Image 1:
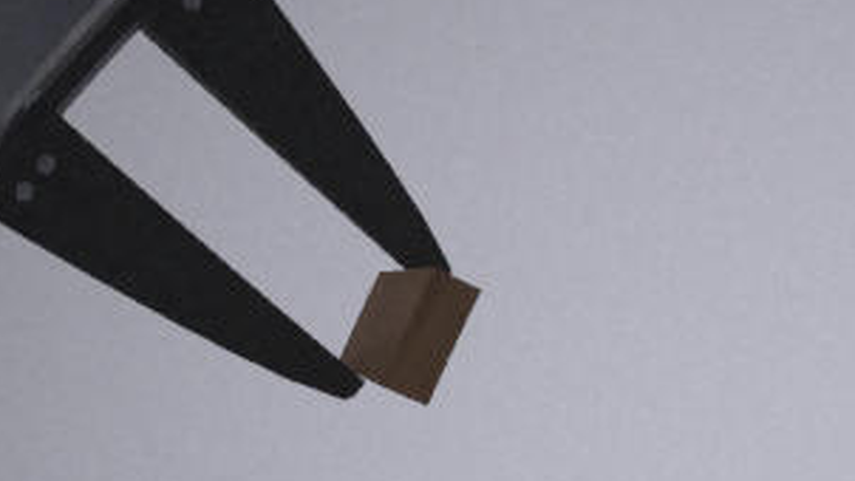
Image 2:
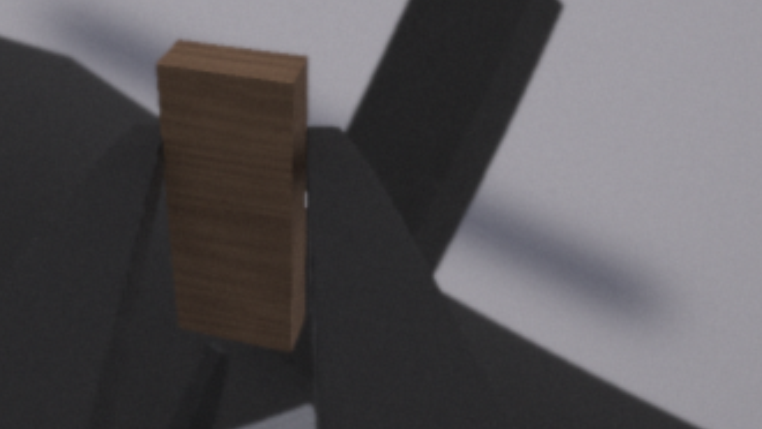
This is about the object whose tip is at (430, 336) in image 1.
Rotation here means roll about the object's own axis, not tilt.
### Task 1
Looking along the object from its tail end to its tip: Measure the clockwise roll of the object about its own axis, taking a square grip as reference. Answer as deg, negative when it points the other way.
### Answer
16
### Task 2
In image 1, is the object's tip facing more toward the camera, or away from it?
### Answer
toward
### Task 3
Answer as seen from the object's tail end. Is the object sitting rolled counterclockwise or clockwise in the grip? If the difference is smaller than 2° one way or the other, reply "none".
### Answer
clockwise
